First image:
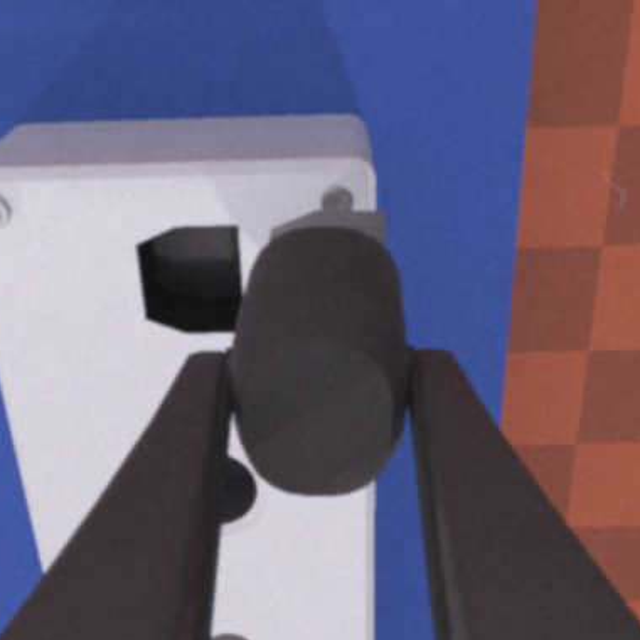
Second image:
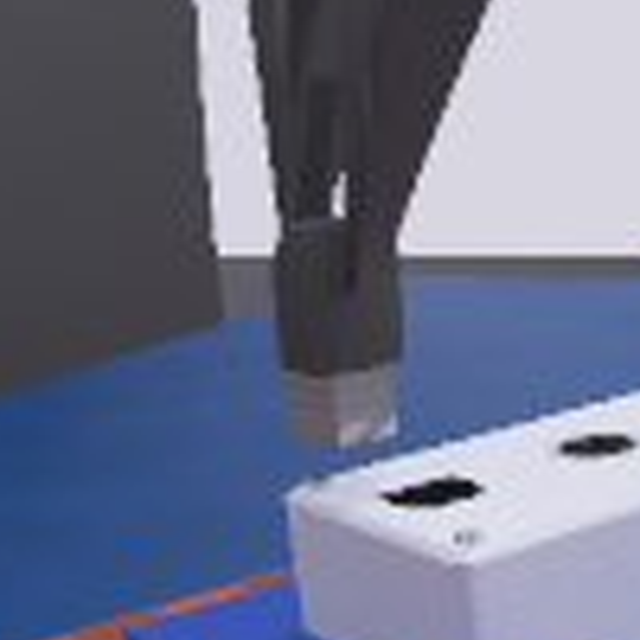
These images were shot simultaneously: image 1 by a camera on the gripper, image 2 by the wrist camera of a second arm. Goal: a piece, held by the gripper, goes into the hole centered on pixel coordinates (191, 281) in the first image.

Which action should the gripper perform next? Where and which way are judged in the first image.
Move the piece 19 mm to the left and 9 mm away from the viewer. Then guide it straight in.
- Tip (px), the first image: (327, 269)
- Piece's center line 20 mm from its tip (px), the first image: (323, 337)
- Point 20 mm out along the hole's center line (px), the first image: (172, 343)
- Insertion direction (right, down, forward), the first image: [0.01, -0.50, 0.86]
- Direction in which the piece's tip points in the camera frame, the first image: [0.04, -0.52, 0.85]
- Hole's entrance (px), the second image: (435, 493)
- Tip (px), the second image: (348, 434)
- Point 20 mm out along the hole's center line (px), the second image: (423, 380)
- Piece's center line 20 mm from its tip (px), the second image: (339, 325)
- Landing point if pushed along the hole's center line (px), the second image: (353, 479)
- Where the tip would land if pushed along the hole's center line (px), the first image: (327, 246)

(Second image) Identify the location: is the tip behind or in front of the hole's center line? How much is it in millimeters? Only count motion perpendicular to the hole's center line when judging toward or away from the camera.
15 mm behind

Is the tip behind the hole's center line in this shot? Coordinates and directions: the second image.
Yes
